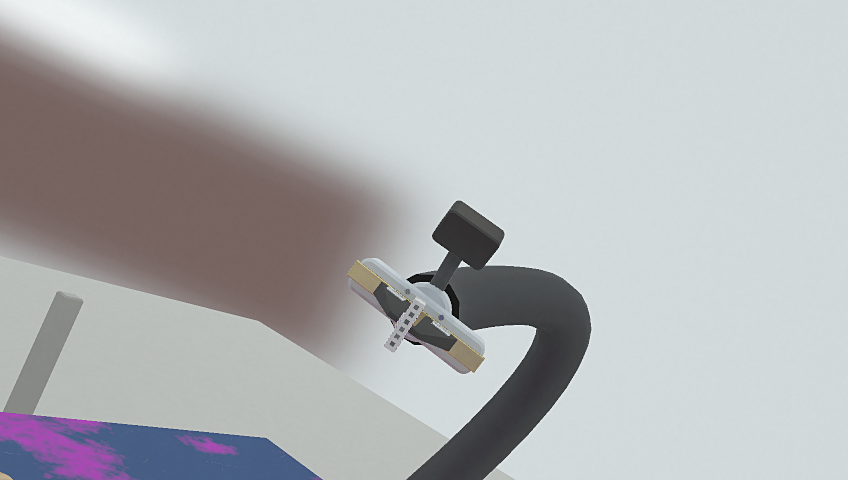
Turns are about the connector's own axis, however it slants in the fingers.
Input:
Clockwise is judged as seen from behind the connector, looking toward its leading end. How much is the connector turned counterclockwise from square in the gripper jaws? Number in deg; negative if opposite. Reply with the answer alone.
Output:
-4

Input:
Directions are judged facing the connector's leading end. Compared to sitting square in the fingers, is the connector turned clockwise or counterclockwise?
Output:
counterclockwise

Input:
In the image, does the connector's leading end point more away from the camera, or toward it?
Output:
toward
